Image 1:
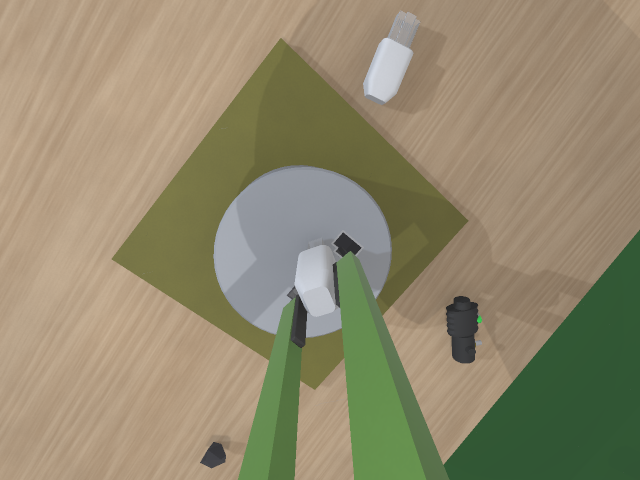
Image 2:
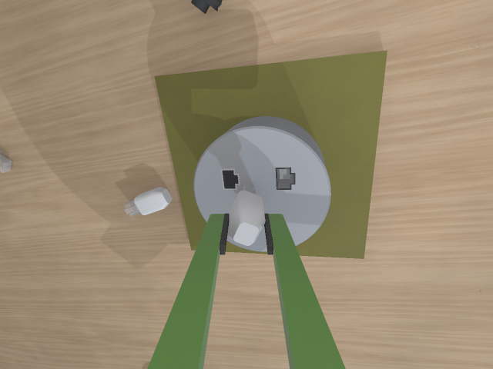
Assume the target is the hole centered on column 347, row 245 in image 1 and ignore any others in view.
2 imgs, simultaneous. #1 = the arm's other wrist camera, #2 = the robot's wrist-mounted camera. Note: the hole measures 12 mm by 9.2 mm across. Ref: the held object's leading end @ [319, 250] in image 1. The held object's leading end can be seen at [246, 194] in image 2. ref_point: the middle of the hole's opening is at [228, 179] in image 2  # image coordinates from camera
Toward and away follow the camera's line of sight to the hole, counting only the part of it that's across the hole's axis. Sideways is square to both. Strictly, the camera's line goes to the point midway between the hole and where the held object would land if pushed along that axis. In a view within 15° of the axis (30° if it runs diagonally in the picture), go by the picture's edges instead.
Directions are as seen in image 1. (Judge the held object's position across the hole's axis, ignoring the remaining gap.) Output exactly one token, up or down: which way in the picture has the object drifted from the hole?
down
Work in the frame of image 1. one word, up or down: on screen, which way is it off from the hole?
down
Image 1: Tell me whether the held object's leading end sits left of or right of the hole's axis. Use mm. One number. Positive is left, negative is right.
13.5
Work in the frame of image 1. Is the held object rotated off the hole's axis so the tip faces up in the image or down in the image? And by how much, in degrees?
up, 8°
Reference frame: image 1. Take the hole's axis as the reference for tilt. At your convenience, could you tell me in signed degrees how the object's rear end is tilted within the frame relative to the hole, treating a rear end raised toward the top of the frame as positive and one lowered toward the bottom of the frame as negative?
-8°
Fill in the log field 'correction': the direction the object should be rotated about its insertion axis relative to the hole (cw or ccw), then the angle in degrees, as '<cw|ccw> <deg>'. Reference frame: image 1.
ccw 29
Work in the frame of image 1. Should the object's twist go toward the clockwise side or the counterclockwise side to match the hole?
counterclockwise
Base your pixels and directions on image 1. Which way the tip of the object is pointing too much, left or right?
It points too much to the right.
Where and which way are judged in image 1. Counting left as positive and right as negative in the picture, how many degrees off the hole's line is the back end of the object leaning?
7°
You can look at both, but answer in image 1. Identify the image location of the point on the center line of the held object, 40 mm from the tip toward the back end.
[319, 298]
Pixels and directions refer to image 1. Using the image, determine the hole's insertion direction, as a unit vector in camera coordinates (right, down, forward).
[-0.13, -0.24, 0.96]
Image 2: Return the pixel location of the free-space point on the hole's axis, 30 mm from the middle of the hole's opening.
[213, 202]
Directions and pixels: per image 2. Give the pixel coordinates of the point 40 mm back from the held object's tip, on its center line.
[246, 231]
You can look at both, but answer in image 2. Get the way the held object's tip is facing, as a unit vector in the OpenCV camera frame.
[0.00, -0.38, 0.92]
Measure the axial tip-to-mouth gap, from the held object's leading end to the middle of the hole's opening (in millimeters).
1.2 mm
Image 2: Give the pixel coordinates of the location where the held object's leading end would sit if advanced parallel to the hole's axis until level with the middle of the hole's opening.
[246, 193]
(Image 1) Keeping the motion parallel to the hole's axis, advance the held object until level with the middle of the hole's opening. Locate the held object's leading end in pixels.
[319, 249]
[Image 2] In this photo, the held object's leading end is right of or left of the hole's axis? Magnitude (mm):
right, 13.4 mm
